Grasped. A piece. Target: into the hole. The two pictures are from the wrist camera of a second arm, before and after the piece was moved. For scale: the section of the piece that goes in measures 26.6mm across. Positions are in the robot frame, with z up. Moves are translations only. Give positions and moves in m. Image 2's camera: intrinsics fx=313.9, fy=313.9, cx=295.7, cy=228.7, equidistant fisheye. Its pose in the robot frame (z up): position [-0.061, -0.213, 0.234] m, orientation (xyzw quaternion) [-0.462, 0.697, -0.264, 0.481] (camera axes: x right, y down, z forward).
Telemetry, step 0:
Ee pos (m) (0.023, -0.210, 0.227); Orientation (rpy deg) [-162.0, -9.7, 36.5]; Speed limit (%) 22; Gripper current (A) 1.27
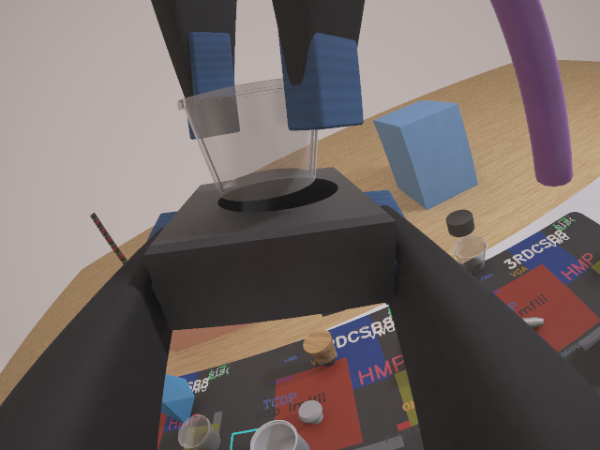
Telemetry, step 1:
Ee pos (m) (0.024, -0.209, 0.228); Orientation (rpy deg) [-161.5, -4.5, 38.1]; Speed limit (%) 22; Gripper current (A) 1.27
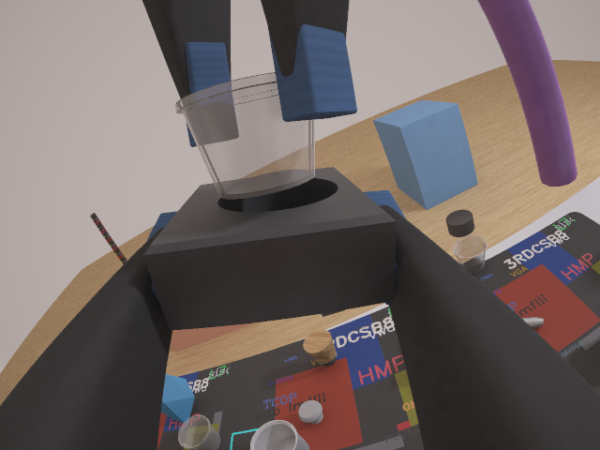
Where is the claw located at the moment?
(0.024, -0.209, 0.228)
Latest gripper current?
1.27 A
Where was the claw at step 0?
(0.023, -0.210, 0.227)
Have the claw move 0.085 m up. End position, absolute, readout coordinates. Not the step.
(0.024, -0.209, 0.313)
